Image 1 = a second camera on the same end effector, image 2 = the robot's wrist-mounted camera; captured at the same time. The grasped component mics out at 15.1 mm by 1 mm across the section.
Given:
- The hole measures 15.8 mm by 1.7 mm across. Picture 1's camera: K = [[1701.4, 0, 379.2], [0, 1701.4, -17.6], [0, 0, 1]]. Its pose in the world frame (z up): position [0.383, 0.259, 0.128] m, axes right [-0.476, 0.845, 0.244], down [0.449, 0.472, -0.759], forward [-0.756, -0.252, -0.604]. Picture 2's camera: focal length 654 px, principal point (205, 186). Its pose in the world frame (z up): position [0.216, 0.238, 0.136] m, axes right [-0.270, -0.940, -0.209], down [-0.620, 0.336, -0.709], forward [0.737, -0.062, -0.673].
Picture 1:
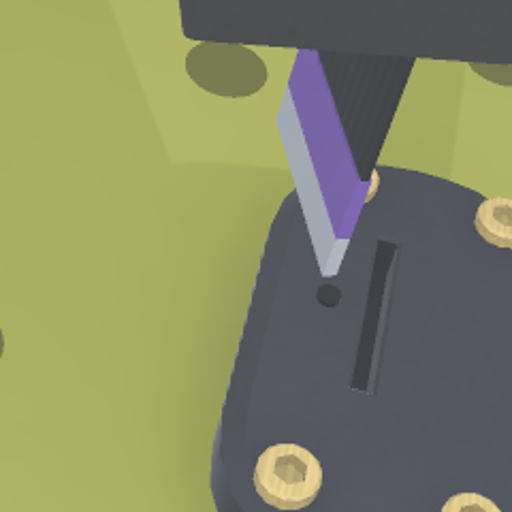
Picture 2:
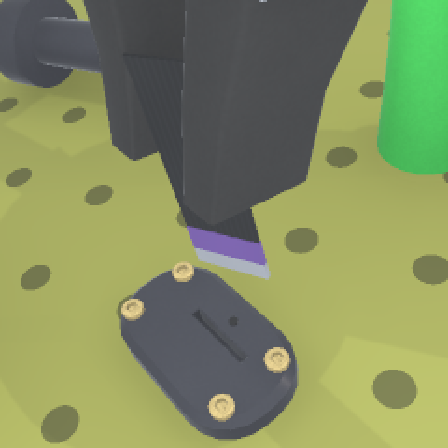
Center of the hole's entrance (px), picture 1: (376, 310)
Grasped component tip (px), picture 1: (304, 194)
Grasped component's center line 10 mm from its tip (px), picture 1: (337, 100)
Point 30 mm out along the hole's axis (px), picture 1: (482, 28)
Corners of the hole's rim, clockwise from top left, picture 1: (379, 236), (398, 242), (373, 391), (351, 385)
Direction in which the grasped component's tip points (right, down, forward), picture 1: [-0.26, 0.74, 0.62]
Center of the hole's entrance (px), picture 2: (218, 334)
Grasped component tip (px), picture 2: (233, 267)
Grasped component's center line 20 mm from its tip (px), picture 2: (209, 194)
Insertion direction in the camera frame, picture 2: [0.21, 0.71, 0.67]
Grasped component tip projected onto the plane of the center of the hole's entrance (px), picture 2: (244, 304)
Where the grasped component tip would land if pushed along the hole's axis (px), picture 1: (271, 299)

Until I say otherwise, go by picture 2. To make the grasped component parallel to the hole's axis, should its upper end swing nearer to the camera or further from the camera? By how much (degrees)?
1° nearer

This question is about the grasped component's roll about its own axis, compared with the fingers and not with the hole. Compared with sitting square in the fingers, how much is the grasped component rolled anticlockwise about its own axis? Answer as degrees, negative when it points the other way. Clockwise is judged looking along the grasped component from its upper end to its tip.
24

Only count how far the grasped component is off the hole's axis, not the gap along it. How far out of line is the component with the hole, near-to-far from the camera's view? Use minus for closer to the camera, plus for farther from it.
+5.0 mm

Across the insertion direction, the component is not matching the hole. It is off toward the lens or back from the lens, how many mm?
Back from the lens, 5.0 mm.

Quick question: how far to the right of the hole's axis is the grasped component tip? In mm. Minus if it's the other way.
6.8

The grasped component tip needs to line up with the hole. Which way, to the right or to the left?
Left

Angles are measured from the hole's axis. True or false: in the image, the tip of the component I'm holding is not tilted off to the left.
True

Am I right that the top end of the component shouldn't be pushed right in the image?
No

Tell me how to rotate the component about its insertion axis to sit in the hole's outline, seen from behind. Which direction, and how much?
Clockwise, 24 degrees

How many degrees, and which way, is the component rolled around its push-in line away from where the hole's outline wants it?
24° counterclockwise.
